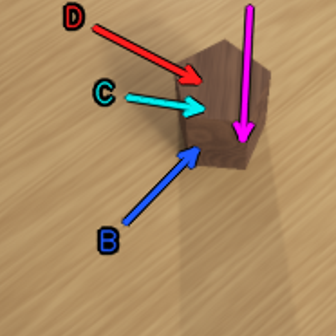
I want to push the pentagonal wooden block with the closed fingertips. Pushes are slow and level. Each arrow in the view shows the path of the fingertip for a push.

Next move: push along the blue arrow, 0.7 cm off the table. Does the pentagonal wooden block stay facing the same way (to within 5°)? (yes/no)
yes
